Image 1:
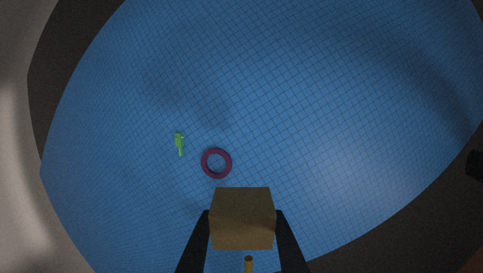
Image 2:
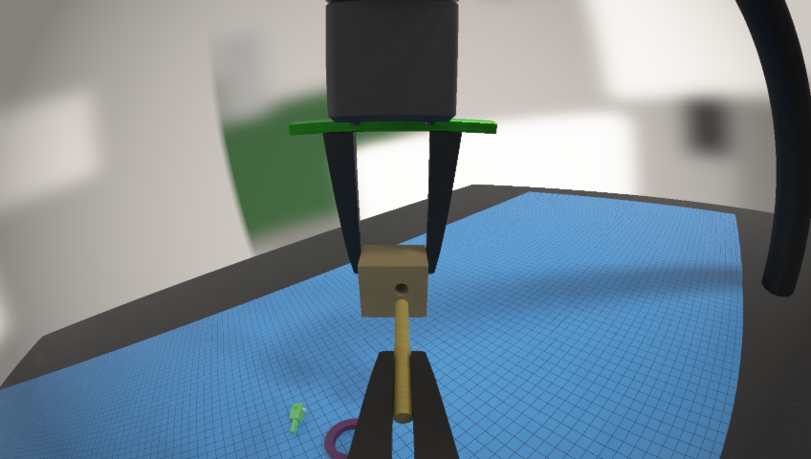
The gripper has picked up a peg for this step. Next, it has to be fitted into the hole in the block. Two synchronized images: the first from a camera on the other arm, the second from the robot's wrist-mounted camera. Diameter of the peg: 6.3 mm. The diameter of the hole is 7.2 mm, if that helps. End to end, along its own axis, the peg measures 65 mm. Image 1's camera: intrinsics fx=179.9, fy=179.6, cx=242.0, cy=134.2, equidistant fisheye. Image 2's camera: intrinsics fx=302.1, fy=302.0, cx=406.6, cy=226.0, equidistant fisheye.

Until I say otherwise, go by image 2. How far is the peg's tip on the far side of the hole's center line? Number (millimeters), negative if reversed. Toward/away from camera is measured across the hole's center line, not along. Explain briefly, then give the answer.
Image 2: tip at [401, 304], hole at [401, 289]
Image 1: tip at [248, 258], hole at [248, 235]
Let g be the gap along the axis, d the offset away from image 2's camera, and s the offset to the right in image 2
s ≈ 0.1 mm
In image 2 it looks 7.3 mm out along the axis: 0.52 g + 0.85 d = 7.3
In image 1 it looks 18.3 mm out along the axis: 0.72 g - 0.7 d - 0.03 s = 18.3
Solving: g = 21.2 mm, d = -4.4 mm
Final answer: -4.4
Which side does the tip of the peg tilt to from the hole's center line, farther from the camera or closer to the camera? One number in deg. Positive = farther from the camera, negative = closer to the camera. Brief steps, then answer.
If it were straight, the peg would be seen about 34° from end-on
It's seen about 34° from end-on
Its tail end leans 34 - 34 = 0°
Final answer: 0
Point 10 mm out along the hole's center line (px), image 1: [248, 244]
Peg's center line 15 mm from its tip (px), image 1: [248, 269]
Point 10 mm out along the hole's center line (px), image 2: [401, 299]
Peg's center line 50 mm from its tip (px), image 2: [402, 384]
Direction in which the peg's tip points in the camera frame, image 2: [-0.02, -0.33, 0.94]
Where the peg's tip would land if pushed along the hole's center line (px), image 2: [401, 282]
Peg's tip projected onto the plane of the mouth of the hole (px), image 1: [249, 239]
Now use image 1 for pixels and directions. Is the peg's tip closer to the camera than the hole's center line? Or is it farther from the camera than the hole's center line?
Closer
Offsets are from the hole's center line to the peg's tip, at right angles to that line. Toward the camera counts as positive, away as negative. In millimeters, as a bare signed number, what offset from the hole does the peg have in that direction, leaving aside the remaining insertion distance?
4.4
